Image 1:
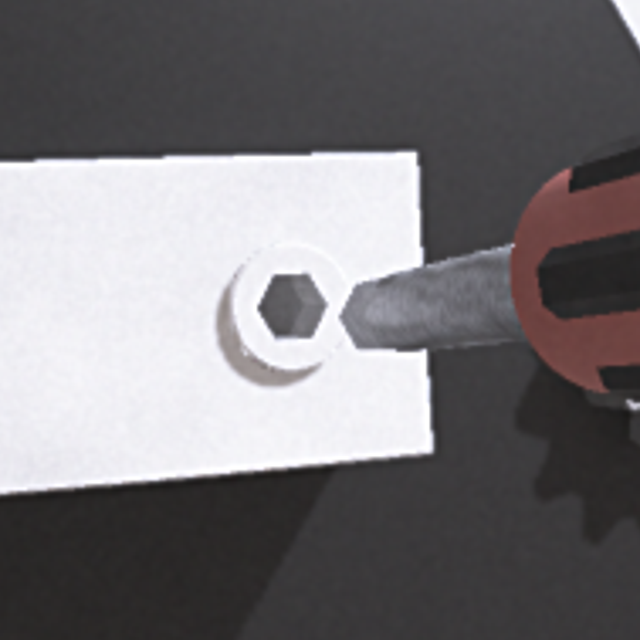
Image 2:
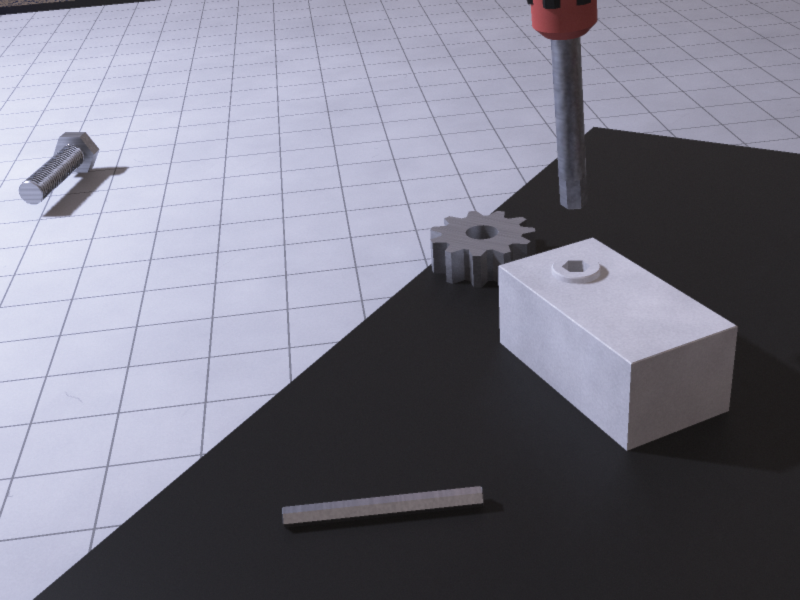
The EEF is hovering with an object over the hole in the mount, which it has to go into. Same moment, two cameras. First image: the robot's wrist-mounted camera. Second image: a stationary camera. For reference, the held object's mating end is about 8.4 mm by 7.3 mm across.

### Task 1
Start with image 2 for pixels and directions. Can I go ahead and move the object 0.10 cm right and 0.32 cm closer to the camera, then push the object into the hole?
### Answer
Not yet. Tilt the object's back end 3.4° right and 2.5° farther from the camera, pivoting on its leading end. Roll it 2.8° counterclockwise, as seen from its back end. Then make that move, and guide it straight in.
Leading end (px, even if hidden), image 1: x=373, y=317
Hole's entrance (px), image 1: x=292, y=307
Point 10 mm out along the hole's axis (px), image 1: x=317, y=308
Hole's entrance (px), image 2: x=576, y=266
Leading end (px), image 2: x=574, y=204
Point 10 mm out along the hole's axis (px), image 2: x=576, y=237
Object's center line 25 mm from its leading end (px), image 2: x=570, y=129
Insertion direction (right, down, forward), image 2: [0.07, 0.87, 0.49]
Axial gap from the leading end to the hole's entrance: 1.99 cm
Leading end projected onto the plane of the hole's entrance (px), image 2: x=573, y=261
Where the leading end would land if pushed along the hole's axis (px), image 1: x=317, y=314
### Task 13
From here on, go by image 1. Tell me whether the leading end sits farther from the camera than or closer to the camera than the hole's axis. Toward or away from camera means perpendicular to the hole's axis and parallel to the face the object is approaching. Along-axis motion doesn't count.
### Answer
Farther
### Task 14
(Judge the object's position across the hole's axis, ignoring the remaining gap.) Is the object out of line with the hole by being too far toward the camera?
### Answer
No
